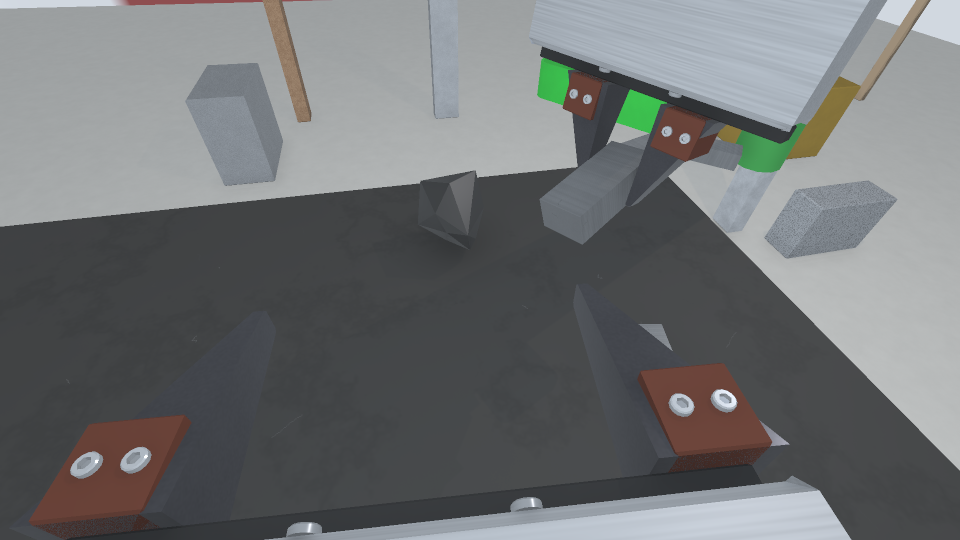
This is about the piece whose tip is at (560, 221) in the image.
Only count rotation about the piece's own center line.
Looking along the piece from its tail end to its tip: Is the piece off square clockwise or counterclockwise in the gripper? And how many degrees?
clockwise, 8.9°
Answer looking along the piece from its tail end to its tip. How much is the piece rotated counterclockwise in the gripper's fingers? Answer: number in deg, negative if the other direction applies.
-8.9
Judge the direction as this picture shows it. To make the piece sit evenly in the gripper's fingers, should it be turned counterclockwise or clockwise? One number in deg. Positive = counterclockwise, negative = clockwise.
-8.9
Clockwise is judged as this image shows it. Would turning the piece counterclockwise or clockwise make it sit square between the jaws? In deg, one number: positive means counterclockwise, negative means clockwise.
-8.9
